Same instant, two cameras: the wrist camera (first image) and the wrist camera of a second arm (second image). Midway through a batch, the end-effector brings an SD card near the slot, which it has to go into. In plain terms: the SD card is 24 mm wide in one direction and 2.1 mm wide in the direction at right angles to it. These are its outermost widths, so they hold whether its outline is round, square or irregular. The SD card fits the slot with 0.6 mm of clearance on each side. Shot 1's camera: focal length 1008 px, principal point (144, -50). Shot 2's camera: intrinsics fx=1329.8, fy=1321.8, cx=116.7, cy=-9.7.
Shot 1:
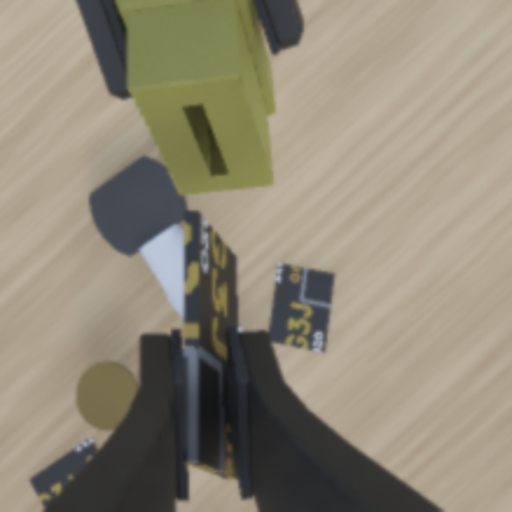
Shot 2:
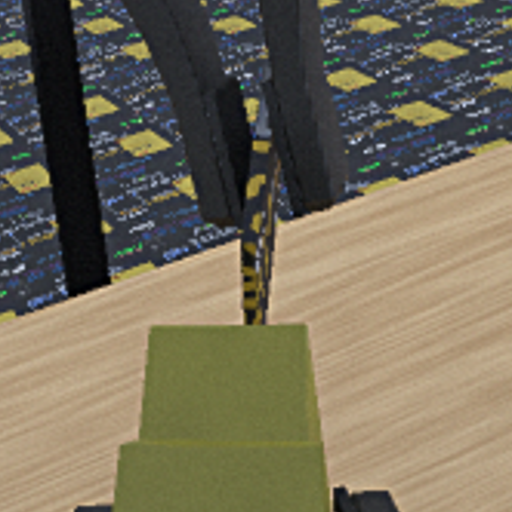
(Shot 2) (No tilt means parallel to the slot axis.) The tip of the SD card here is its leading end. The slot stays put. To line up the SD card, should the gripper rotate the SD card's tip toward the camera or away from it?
Rotate the tip 4.3° away from the camera.
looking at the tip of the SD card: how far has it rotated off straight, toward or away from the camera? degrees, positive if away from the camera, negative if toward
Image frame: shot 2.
-4.3°
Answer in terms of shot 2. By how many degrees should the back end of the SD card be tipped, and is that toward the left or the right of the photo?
3.9°, toward the left.
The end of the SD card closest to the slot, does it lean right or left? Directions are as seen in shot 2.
It leans left.
